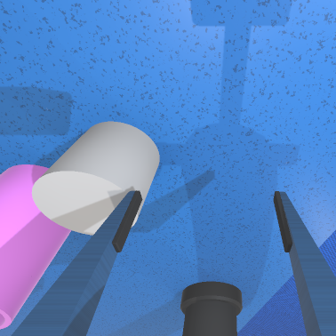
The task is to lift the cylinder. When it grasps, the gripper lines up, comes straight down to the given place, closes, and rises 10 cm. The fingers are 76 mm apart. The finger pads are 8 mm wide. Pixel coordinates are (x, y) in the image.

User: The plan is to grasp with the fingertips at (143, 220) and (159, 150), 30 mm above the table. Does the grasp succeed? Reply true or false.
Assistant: false
